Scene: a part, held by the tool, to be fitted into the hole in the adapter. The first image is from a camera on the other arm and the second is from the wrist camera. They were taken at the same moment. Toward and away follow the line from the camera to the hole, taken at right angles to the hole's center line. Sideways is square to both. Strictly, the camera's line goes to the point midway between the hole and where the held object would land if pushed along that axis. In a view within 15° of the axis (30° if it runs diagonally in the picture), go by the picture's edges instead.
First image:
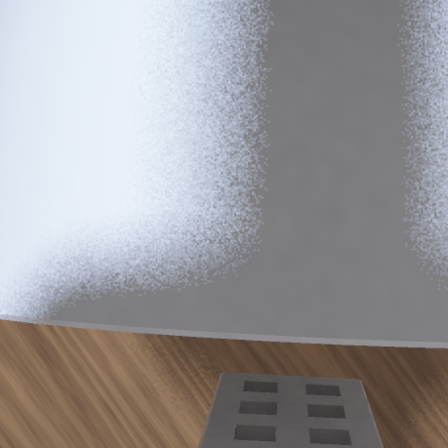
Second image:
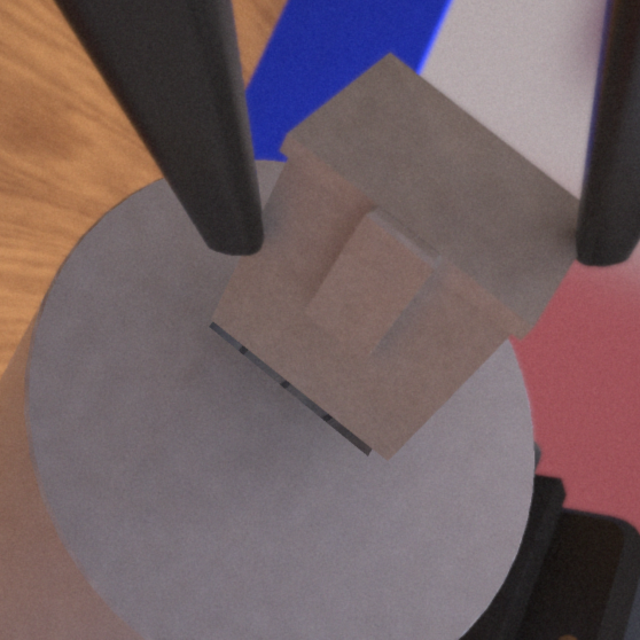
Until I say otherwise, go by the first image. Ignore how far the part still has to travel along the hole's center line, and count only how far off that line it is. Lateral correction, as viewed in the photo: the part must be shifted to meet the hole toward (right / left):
Left
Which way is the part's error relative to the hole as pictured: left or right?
Right
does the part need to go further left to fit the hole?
yes
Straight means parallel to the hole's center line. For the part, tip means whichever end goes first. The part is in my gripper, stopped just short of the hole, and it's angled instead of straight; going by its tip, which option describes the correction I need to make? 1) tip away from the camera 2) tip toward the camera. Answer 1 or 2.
1
